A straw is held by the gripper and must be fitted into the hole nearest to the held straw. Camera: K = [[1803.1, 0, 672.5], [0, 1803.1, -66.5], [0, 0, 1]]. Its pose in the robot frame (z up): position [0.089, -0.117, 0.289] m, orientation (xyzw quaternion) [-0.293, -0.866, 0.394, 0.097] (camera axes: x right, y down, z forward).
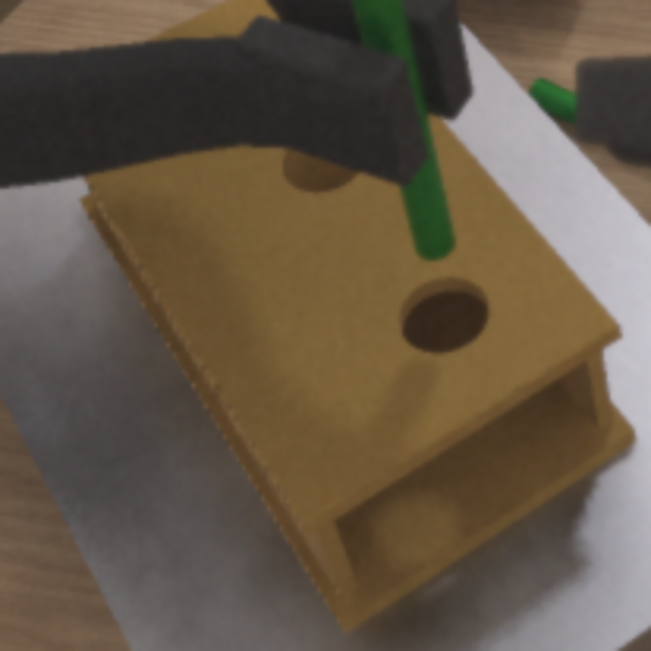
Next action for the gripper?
It's lined up and straight, so guide it straight in.

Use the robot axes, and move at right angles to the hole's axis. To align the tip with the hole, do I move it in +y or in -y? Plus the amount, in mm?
0 mm

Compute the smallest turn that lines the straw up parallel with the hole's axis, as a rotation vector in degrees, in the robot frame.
[0, 0, 0]

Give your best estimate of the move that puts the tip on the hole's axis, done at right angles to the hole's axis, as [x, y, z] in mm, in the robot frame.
[1.4, 0.2, 0.0]
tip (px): (435, 243)
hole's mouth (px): (444, 314)
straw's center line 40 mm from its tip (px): (392, 65)
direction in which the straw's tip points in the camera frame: [0.06, 0.74, 0.67]
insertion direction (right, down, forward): [0.06, 0.74, 0.67]
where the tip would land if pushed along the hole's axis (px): (451, 309)
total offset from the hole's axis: 1 mm
